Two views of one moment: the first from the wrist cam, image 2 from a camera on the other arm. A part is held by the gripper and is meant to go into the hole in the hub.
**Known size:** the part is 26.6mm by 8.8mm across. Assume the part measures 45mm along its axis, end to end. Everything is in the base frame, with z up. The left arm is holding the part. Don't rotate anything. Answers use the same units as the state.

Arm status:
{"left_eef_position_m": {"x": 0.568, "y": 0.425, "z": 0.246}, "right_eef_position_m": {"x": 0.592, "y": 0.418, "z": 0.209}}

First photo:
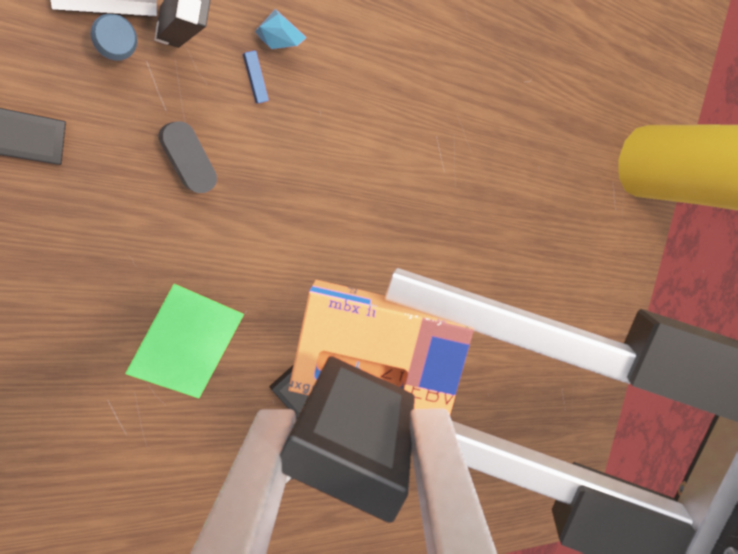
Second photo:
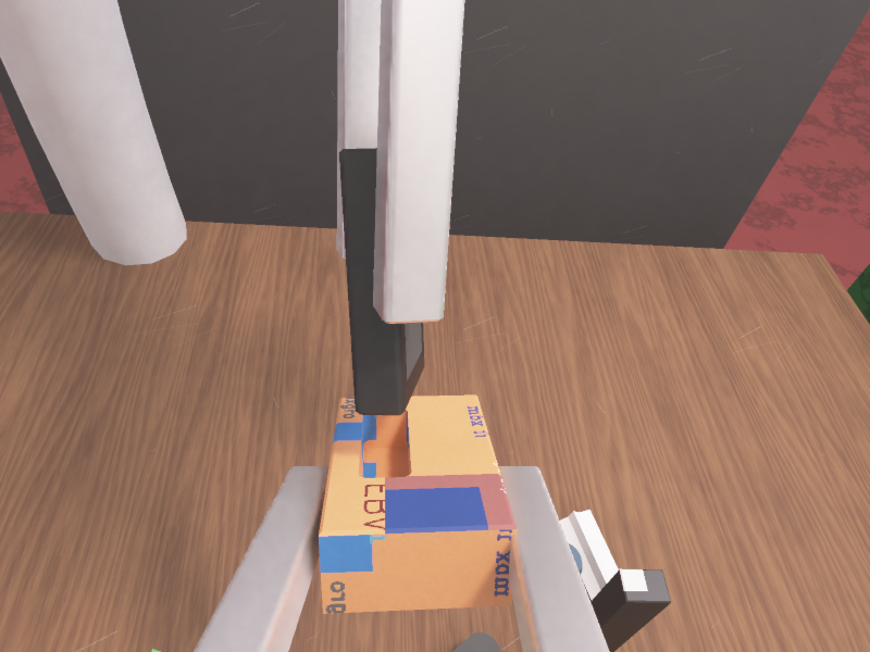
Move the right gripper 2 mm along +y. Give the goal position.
{"x": 0.592, "y": 0.420, "z": 0.209}
